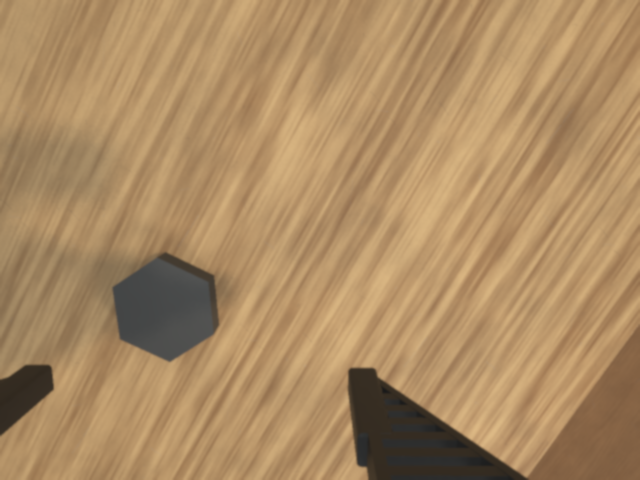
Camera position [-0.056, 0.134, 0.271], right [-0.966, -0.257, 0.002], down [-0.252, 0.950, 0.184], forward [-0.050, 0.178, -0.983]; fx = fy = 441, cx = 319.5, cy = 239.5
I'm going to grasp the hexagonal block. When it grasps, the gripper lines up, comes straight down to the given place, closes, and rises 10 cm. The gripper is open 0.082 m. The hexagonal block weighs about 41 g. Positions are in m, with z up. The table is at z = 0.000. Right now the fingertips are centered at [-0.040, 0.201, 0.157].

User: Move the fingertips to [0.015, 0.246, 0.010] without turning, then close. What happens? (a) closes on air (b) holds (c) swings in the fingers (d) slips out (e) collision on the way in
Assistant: b
